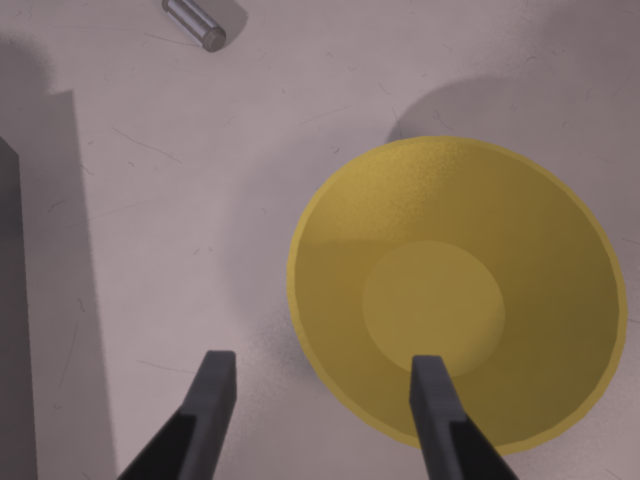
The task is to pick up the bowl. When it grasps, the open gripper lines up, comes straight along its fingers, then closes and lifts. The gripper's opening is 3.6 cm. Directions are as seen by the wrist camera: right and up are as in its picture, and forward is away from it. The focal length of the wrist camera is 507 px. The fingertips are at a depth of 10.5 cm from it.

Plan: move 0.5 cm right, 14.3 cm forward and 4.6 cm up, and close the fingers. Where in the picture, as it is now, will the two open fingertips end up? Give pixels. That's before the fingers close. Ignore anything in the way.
[295, 204] and [368, 205]

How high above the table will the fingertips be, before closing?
3.5 cm

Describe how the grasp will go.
It swings in the fingers, since they grip too far from its center of mass.
